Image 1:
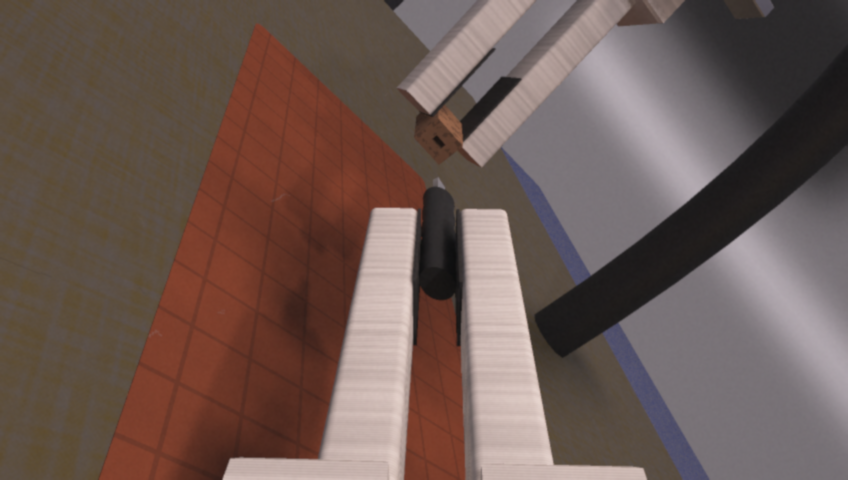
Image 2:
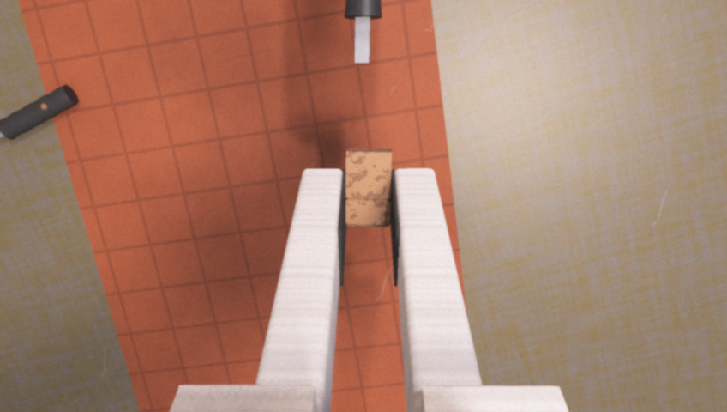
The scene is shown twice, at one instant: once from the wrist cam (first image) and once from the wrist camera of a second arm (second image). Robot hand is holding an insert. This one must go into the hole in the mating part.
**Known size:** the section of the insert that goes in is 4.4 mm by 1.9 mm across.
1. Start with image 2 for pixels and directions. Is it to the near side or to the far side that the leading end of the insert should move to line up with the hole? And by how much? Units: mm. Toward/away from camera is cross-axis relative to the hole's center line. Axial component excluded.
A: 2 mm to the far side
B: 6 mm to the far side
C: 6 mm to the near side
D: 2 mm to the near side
D
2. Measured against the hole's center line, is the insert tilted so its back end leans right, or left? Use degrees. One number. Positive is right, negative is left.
0.0
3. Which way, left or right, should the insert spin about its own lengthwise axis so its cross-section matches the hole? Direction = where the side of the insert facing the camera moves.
Right
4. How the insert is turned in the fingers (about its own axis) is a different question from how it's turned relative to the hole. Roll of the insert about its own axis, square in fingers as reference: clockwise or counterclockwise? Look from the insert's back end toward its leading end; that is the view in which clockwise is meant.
Counterclockwise
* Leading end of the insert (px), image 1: (439, 183)
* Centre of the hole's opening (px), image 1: (438, 142)
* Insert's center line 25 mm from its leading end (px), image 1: (438, 221)
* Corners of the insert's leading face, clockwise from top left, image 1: (433, 179), (438, 176), (445, 187), (439, 189)
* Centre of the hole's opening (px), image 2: (369, 150)
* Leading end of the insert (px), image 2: (362, 62)
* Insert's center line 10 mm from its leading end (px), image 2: (362, 29)
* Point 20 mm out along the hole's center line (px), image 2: (370, 86)
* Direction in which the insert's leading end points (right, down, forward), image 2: [-0.02, 0.98, 0.20]
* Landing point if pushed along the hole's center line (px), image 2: (361, 149)
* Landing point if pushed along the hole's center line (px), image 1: (439, 150)
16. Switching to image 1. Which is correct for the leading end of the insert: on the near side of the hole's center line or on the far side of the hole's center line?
Far side
